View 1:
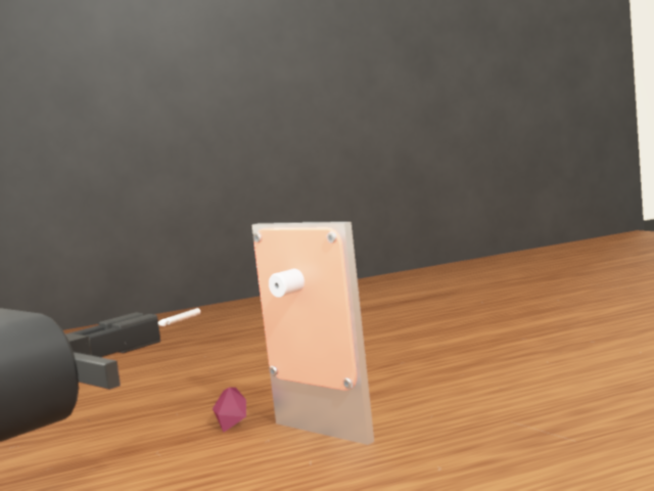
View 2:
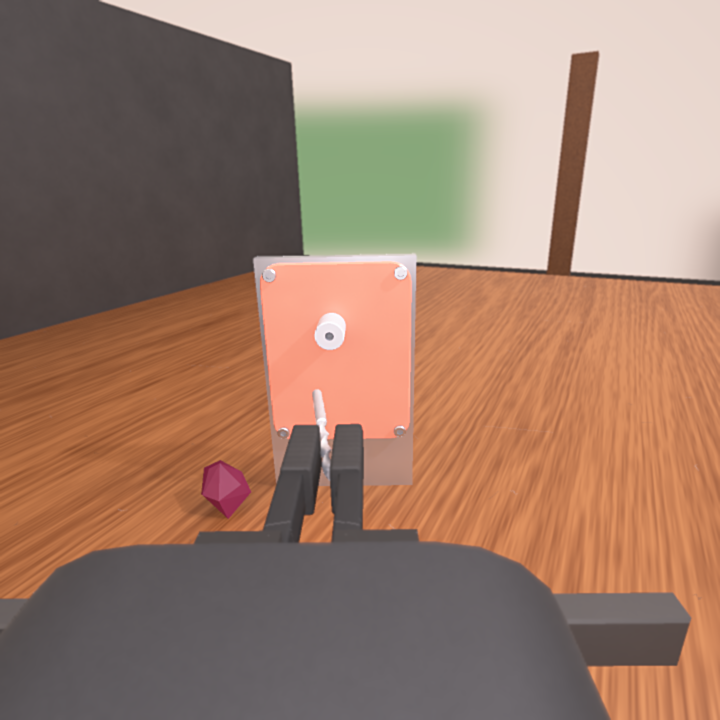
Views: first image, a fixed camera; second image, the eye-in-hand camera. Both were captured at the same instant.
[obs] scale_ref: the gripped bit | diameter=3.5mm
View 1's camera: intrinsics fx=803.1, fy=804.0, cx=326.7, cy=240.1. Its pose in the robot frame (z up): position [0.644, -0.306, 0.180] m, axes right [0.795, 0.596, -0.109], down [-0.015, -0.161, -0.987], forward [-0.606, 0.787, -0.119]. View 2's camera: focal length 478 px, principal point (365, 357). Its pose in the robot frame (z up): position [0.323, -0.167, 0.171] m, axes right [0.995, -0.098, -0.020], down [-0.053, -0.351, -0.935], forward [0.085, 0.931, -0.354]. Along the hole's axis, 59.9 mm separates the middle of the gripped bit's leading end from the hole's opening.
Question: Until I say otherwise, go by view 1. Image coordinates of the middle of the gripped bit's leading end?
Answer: (198, 311)
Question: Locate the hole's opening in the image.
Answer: (276, 285)
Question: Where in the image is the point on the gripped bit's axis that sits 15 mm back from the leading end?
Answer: (179, 317)
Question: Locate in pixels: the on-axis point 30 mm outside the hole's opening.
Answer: (239, 296)
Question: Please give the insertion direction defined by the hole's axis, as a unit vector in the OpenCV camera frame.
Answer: [0.68, -0.16, 0.72]
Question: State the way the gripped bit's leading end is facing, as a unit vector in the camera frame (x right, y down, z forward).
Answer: [0.54, -0.15, 0.82]
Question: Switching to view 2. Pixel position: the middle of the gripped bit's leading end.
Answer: (316, 393)
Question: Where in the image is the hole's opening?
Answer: (329, 336)
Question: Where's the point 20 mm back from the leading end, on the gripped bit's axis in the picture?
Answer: (320, 418)
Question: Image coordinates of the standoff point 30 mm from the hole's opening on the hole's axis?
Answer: (323, 358)
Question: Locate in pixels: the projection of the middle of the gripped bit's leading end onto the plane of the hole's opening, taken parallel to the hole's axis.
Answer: (329, 340)
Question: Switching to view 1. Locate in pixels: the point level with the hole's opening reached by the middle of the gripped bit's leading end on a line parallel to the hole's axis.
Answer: (277, 289)
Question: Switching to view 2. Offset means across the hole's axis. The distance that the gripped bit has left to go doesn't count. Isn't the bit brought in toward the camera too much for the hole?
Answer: No
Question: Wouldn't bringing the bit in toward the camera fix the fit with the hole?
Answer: Yes
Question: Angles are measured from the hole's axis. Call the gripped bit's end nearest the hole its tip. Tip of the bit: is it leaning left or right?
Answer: Left.
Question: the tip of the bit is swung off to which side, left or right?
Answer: left
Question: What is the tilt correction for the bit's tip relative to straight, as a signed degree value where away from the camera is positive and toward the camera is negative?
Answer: -3°
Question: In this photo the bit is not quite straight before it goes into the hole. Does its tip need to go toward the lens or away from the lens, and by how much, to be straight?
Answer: Toward the lens, 3°
